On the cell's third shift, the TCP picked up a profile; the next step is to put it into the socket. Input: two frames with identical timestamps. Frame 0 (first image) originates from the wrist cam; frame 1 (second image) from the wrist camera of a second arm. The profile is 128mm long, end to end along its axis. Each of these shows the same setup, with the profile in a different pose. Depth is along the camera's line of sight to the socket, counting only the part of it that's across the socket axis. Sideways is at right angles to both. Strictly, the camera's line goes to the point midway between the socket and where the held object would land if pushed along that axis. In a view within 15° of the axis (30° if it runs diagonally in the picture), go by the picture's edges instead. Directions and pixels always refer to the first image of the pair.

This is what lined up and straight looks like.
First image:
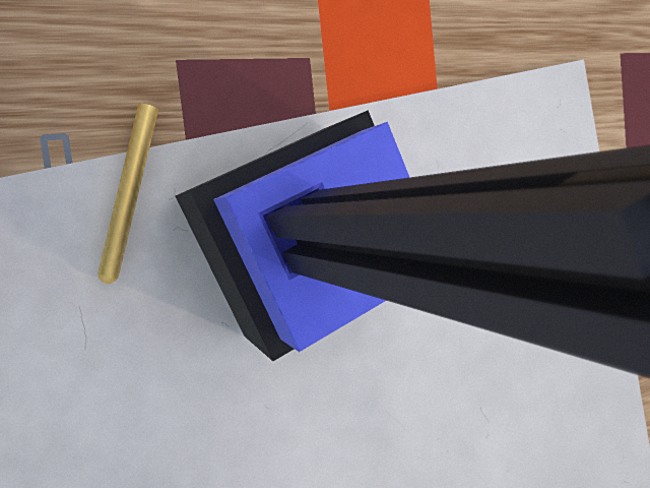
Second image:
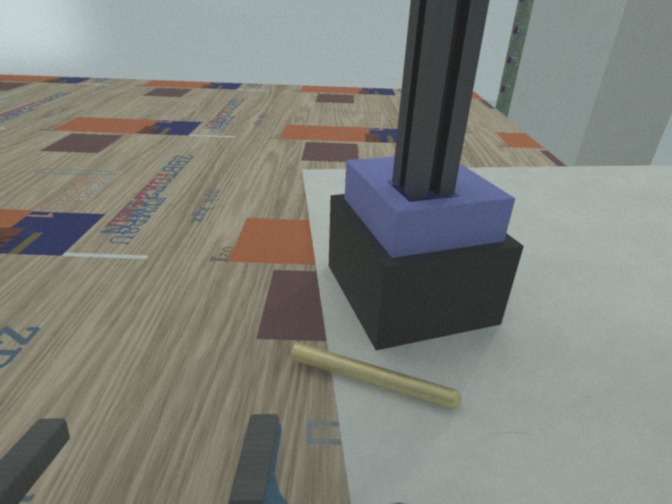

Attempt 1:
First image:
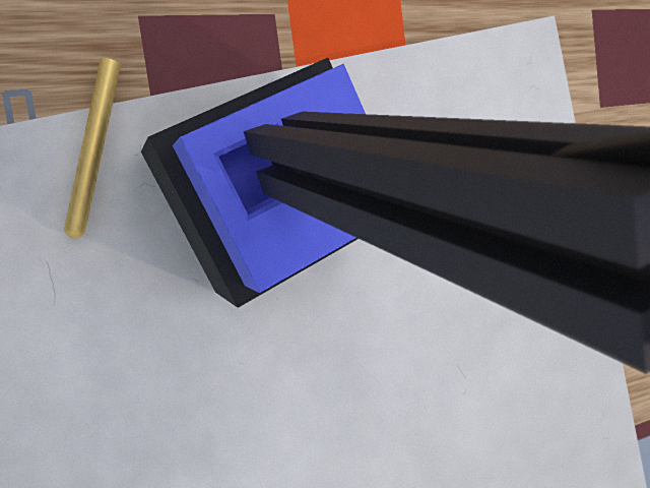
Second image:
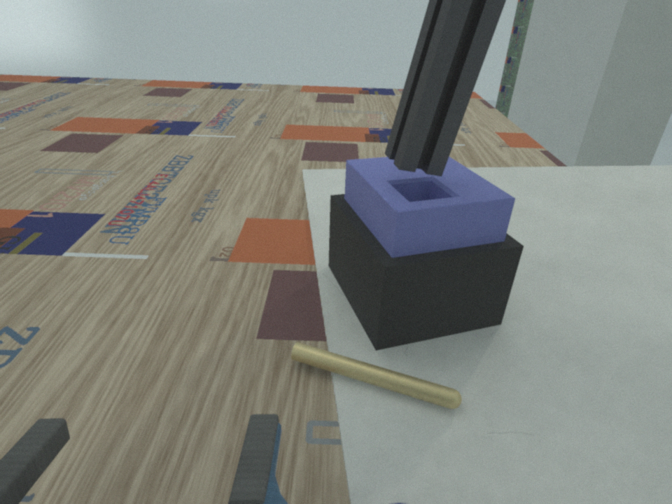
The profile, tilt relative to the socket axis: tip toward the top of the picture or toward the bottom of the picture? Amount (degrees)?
Up, 11°

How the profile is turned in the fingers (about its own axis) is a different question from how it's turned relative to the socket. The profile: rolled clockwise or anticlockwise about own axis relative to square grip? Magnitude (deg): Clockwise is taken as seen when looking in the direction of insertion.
Clockwise, 4°

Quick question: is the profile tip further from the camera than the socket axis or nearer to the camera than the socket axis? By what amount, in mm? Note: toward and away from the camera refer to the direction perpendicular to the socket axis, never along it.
Further, 6 mm
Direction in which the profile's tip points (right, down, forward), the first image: [-0.41, -0.22, 0.89]

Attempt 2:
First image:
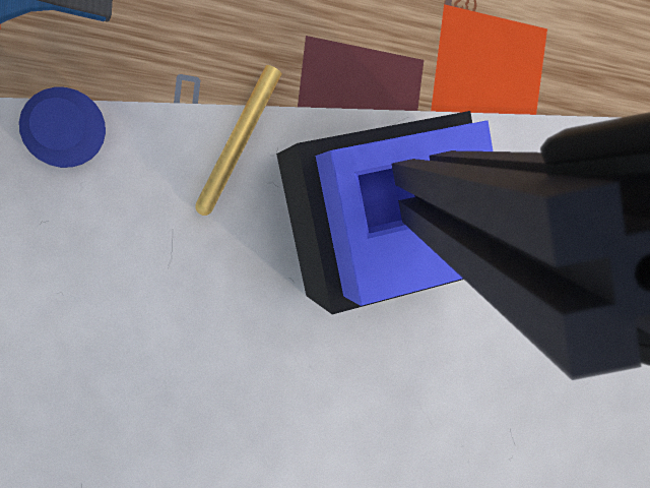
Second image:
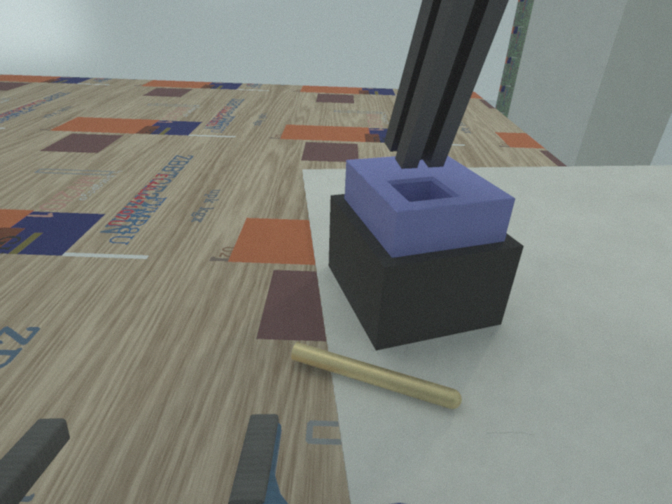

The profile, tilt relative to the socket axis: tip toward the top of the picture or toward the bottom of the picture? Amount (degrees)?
Up, 5°

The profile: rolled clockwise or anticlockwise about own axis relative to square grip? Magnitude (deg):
Clockwise, 12°

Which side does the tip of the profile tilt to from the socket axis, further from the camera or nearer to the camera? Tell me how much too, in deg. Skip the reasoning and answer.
Further, 15°

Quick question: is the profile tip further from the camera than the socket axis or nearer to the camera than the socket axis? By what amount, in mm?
Further, 7 mm
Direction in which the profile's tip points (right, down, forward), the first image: [0.01, -0.16, 0.99]
